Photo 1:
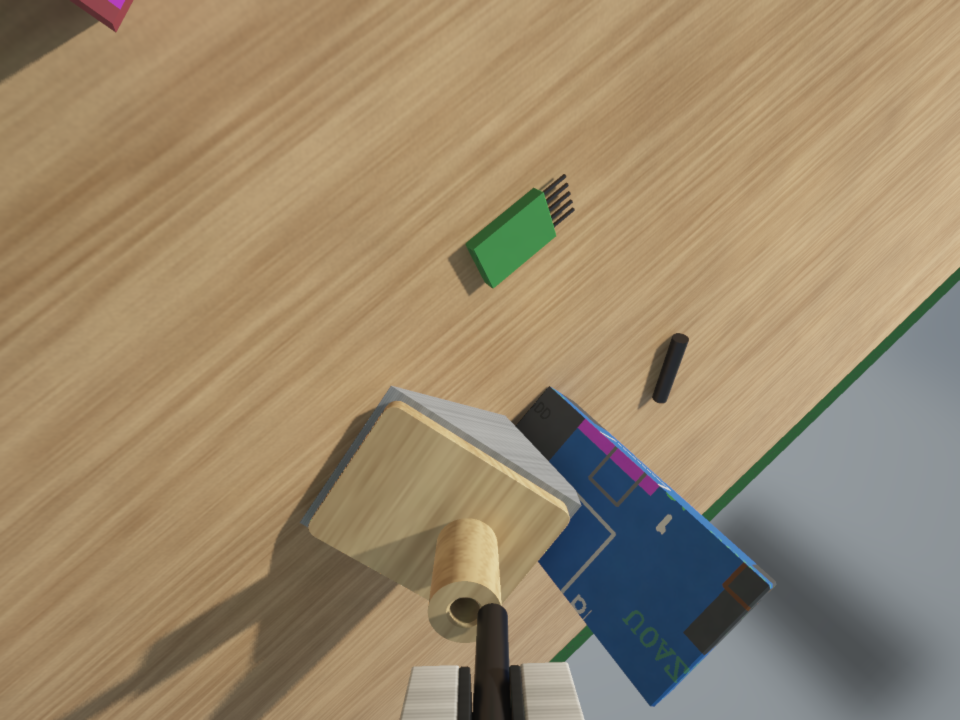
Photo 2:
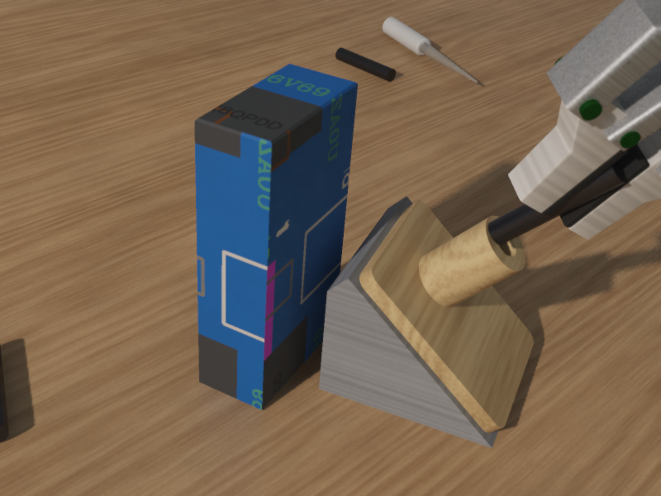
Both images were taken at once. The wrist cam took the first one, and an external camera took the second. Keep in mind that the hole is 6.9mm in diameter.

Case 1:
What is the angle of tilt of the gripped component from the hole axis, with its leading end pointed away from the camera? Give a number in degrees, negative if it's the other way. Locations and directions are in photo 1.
1
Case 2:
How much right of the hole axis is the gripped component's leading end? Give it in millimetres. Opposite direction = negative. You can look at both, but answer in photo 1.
6.1
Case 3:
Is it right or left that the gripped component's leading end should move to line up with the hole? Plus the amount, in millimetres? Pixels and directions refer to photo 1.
Left, 6.1 mm
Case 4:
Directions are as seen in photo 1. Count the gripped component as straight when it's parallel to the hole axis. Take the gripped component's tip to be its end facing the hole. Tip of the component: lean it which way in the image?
Left
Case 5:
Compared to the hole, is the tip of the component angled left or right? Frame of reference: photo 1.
Right.
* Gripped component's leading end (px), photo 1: (492, 616)
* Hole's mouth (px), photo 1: (464, 612)
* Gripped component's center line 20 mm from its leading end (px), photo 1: (491, 701)
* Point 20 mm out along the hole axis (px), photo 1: (461, 697)
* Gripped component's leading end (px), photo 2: (495, 233)
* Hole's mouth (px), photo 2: (505, 243)
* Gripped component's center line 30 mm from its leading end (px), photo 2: (597, 180)
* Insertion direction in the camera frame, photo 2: [-0.67, 0.44, 0.60]
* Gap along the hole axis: 1.5 mm
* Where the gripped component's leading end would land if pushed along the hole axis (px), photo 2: (491, 236)
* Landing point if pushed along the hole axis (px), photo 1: (492, 611)
